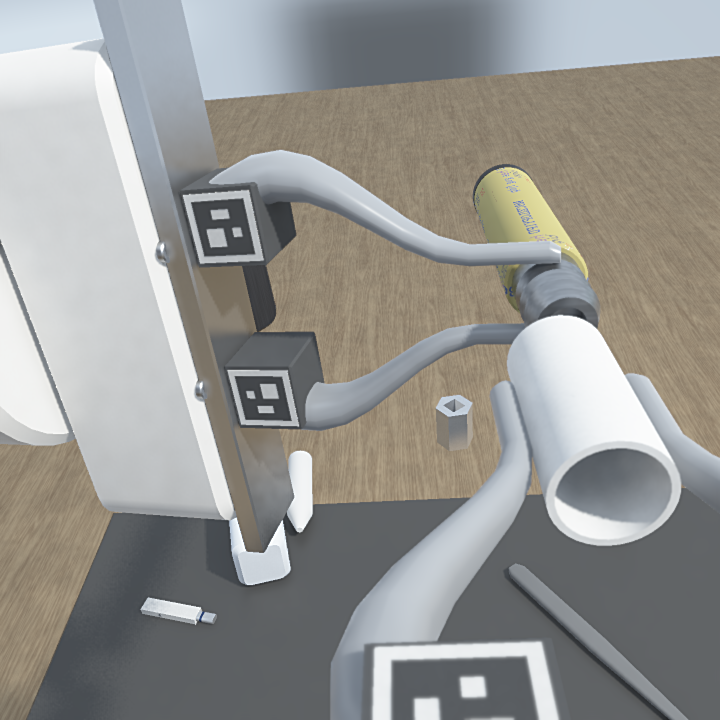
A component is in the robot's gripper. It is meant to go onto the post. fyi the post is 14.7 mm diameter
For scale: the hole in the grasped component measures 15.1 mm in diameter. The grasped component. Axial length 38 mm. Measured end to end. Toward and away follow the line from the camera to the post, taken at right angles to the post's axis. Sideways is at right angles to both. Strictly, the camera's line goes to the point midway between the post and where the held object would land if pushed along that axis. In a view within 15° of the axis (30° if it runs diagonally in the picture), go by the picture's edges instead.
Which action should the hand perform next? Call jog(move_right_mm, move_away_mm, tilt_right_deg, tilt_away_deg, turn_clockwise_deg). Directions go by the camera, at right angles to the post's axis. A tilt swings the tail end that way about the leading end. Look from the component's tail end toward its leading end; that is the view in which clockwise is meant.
jog(4.2, -0.2, 0, 0, 0)
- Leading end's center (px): (556, 359)
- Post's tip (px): (567, 325)
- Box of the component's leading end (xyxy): [507, 315, 606, 401]
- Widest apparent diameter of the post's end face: 63 px
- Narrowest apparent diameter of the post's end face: 53 px
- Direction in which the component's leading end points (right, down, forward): [0.04, -0.47, 0.88]

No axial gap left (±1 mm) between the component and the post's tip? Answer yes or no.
No
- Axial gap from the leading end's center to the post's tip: 9.7 mm
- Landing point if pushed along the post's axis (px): (546, 335)
